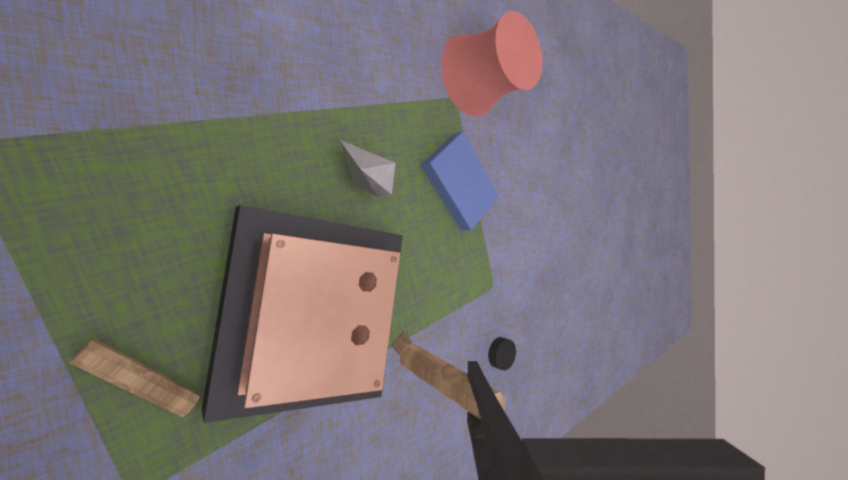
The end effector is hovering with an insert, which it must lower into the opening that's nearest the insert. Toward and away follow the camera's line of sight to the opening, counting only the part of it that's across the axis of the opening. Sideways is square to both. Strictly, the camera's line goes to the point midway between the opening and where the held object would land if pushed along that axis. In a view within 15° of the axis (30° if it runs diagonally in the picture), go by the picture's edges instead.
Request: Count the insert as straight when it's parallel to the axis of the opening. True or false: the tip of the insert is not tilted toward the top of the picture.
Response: False

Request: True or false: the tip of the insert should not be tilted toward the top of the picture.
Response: True

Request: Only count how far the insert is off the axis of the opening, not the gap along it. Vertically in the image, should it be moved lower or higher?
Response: Lower

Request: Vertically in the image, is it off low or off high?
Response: High

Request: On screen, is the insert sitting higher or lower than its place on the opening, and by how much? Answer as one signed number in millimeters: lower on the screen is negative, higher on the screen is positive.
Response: +2 mm
